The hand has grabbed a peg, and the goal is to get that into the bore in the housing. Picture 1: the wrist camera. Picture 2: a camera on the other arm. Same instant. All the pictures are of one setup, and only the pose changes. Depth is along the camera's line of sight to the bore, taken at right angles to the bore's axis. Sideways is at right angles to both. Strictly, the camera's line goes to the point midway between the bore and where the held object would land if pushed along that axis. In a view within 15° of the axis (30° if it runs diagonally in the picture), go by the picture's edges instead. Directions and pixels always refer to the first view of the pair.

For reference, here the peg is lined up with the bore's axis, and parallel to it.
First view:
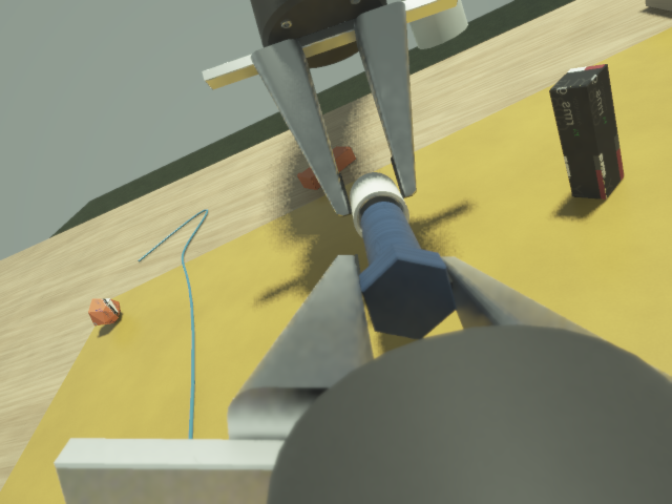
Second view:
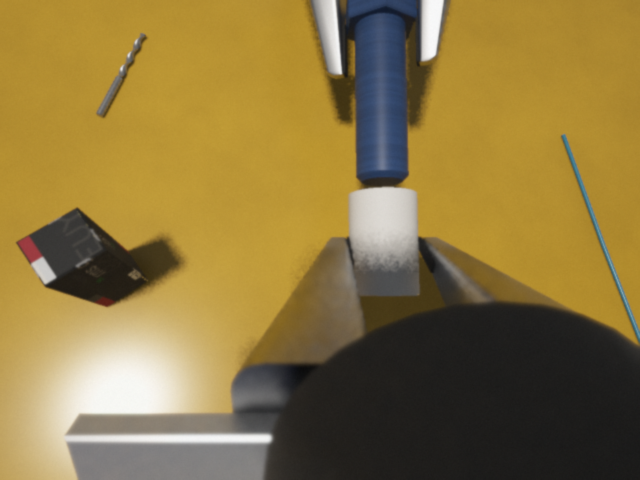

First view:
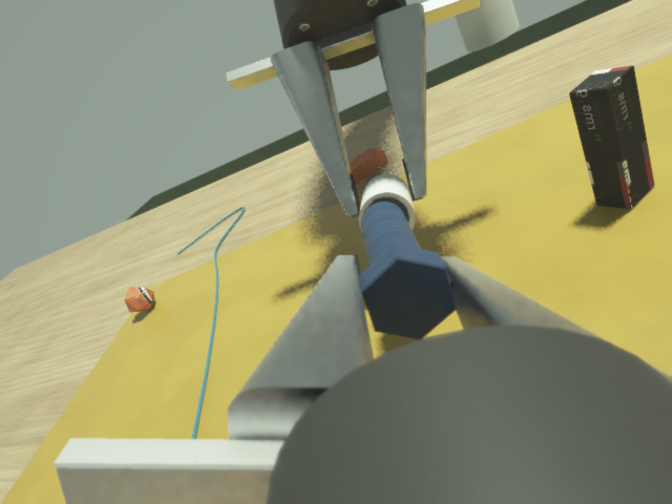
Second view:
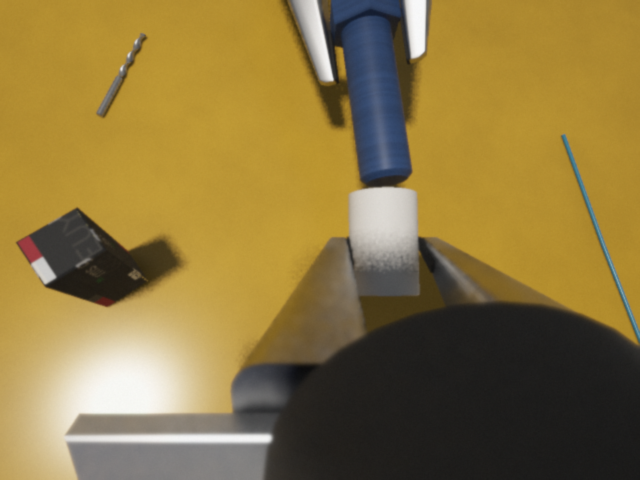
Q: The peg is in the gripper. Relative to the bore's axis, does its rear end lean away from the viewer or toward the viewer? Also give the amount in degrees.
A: Away, 1°

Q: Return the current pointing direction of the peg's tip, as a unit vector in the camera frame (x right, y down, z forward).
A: [-0.01, -0.38, 0.92]

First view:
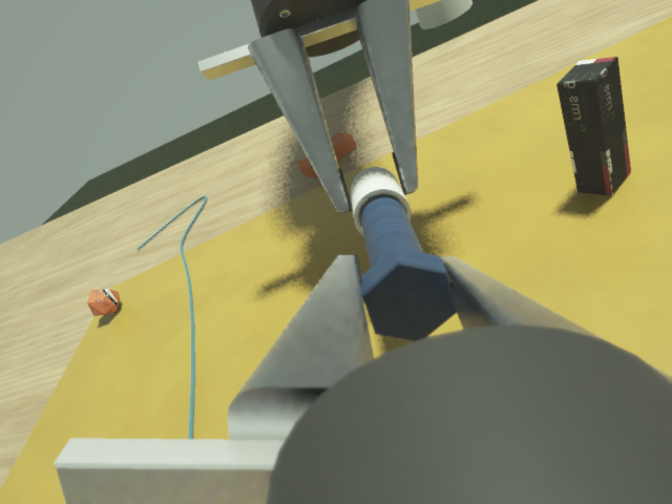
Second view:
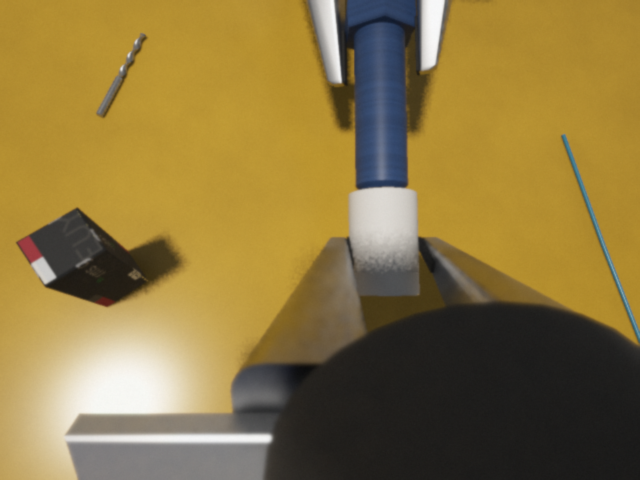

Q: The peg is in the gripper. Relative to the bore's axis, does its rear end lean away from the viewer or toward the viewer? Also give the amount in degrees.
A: 0°

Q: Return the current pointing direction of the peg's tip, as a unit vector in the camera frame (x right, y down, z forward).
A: [-0.01, -0.43, 0.90]

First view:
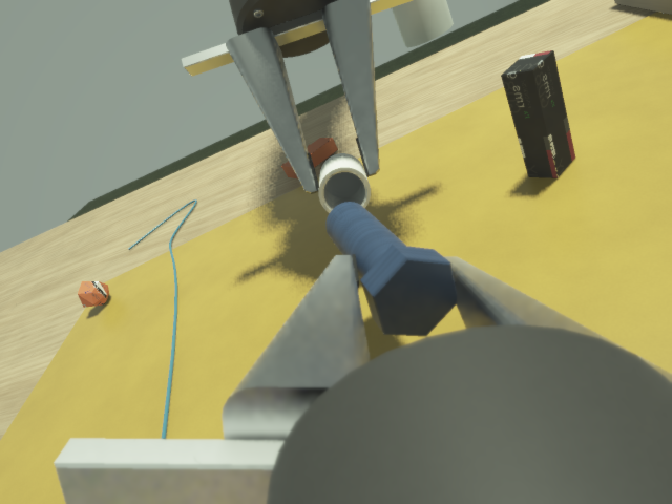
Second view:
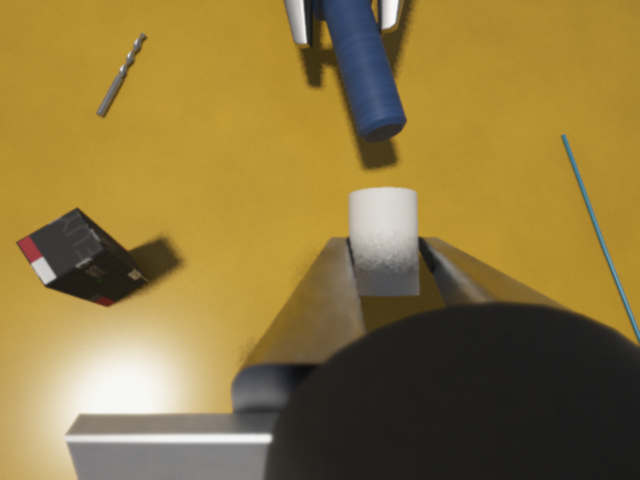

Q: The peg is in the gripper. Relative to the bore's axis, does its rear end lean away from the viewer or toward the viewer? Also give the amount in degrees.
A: Away, 3°

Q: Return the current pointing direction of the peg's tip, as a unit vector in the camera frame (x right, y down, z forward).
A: [-0.27, -0.38, 0.89]

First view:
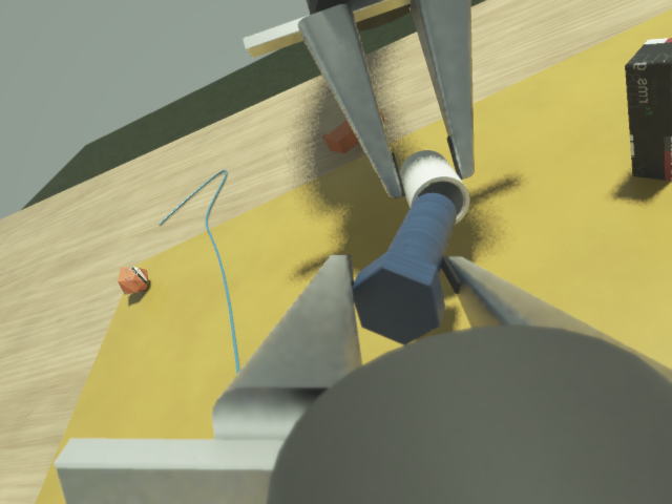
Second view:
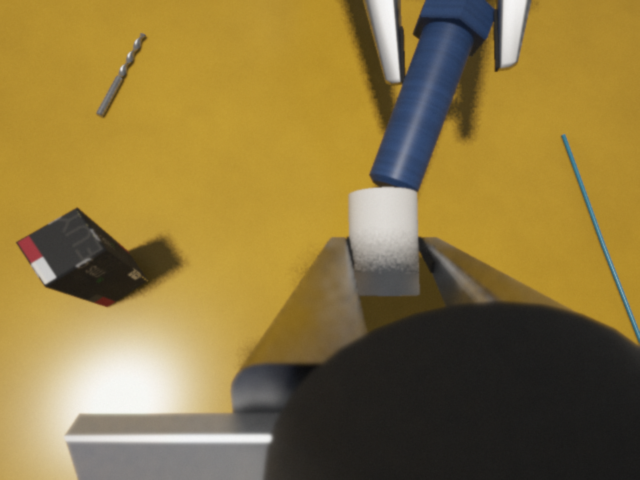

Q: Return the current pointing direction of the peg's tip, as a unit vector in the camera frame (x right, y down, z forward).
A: [0.35, -0.47, 0.81]
